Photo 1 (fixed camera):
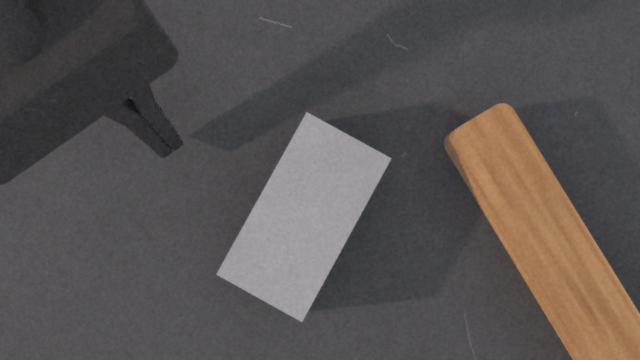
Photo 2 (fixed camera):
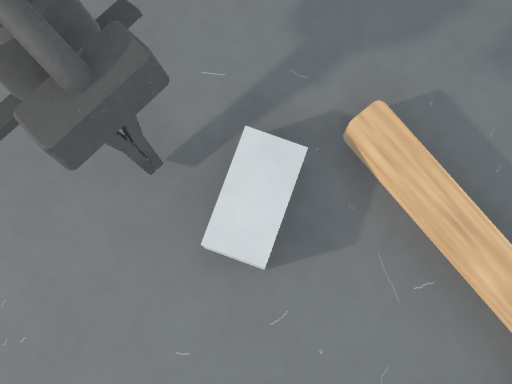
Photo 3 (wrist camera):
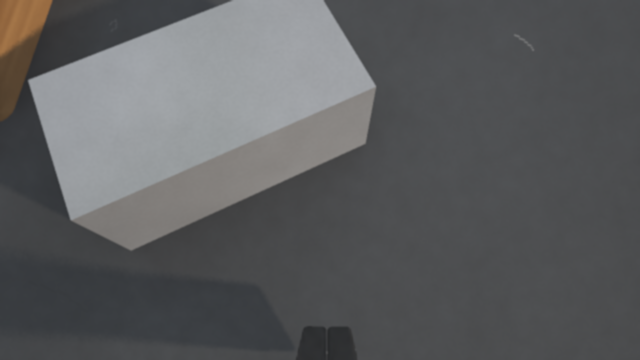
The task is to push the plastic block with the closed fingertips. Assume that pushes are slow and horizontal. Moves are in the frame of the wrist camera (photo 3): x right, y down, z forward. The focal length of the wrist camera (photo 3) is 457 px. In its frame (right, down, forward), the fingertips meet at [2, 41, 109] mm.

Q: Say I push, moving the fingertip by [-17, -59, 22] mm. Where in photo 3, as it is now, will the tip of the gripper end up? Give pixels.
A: [266, 118]

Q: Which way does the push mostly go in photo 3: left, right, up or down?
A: up

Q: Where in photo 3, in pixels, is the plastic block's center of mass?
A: [215, 115]

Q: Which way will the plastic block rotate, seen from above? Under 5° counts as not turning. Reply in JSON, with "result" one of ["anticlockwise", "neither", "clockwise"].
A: {"result": "anticlockwise"}
